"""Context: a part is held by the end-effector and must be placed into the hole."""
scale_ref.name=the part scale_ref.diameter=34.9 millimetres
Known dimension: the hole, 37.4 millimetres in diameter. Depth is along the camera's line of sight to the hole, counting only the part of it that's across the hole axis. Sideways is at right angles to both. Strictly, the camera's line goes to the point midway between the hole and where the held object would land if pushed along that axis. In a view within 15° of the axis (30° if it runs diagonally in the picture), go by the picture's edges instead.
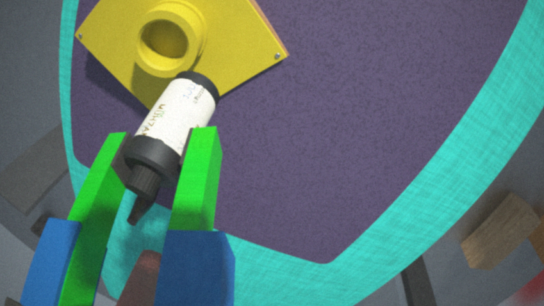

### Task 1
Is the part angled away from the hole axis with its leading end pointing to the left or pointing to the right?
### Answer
Right

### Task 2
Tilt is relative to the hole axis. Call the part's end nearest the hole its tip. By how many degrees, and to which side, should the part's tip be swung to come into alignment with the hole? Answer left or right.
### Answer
6 degrees, left

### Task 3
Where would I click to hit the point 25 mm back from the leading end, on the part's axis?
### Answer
x=180, y=115

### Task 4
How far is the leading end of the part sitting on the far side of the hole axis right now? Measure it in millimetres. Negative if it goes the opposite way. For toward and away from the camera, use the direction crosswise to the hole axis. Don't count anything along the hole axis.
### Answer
2.6

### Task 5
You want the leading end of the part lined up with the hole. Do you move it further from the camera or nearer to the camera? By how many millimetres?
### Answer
2.6 mm nearer

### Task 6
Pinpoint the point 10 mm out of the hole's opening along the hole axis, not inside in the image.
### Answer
x=157, y=51

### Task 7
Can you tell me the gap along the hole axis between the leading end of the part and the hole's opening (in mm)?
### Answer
22.2

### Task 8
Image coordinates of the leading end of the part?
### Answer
x=197, y=88

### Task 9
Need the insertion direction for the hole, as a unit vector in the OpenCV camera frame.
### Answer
[-0.03, -0.69, 0.72]

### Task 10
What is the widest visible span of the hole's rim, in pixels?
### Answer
49

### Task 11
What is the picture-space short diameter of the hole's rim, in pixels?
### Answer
45

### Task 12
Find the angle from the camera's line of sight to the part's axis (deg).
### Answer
52

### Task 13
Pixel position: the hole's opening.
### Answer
x=162, y=45

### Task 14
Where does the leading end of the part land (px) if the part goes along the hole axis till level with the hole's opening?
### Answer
x=203, y=73

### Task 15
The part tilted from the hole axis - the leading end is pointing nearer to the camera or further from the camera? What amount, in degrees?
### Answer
20° nearer
